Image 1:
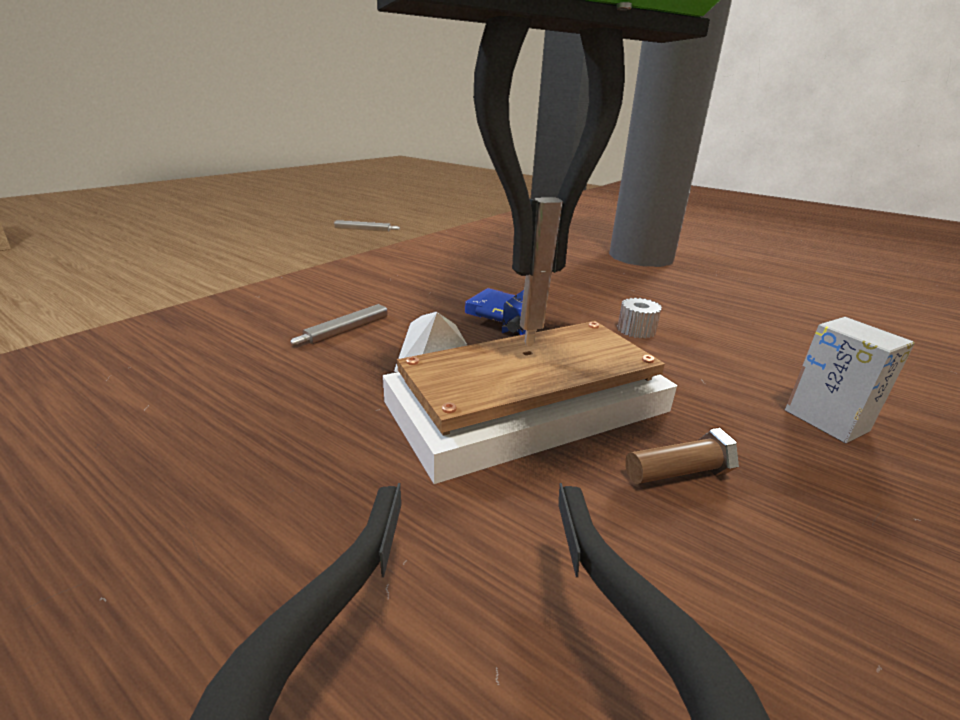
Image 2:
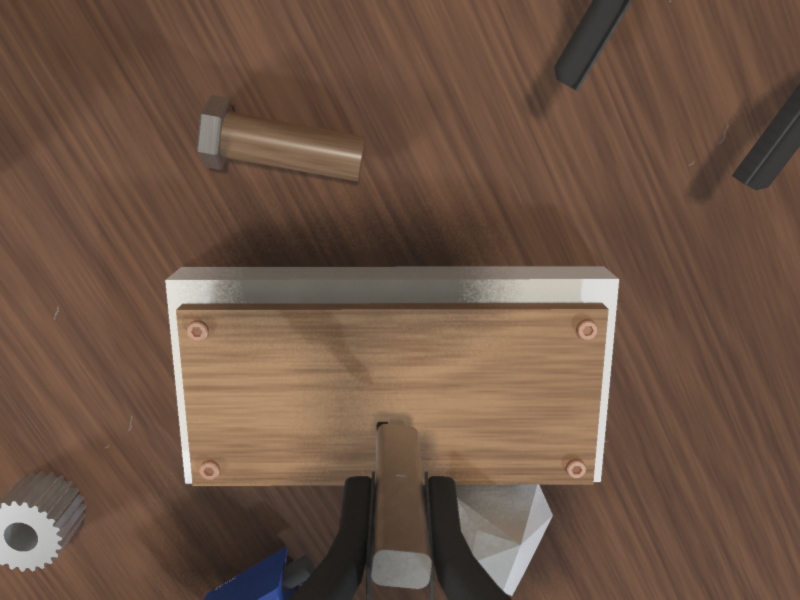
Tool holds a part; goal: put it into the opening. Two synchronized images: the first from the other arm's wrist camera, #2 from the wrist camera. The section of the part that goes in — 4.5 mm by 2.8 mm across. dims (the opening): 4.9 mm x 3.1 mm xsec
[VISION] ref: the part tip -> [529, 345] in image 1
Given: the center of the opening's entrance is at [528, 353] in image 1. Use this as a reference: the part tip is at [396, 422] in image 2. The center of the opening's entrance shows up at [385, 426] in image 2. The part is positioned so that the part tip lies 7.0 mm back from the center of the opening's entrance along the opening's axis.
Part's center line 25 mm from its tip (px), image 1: [535, 296]
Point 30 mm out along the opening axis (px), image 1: [533, 294]
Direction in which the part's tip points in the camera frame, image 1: [-0.06, 0.84, 0.54]
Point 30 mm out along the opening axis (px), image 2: [383, 485]
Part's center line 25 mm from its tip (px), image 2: [398, 463]
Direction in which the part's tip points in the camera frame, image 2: [-0.02, -0.22, 0.98]
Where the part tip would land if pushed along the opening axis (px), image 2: [396, 410]
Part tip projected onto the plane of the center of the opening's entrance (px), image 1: [527, 358]
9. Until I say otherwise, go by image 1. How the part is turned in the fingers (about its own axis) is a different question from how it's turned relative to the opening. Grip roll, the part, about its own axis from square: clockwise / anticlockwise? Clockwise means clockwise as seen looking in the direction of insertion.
Clockwise
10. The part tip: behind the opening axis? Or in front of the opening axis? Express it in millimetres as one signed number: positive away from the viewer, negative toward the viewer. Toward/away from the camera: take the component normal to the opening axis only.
-5.9
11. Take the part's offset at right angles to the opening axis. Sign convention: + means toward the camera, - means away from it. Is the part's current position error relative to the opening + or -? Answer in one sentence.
The error is +.
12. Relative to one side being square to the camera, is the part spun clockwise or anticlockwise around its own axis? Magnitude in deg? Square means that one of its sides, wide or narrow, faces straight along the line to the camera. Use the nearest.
Can't tell exactly from this view: somewhere between 15.0° anticlockwise and 62.0° anticlockwise. A closer look or another angle would help.
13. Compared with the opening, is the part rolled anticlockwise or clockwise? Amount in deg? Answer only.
6.9° clockwise
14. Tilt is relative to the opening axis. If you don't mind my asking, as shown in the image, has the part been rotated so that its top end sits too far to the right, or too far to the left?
Its top end sits 1.8° too far to the right.
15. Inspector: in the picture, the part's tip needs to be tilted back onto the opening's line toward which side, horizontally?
Right
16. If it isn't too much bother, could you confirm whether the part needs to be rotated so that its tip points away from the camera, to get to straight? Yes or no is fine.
No
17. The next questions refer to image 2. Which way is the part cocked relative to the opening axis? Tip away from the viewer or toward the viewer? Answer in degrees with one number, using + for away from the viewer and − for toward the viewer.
4.0
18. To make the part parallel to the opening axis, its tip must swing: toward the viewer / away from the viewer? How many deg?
4.0° toward
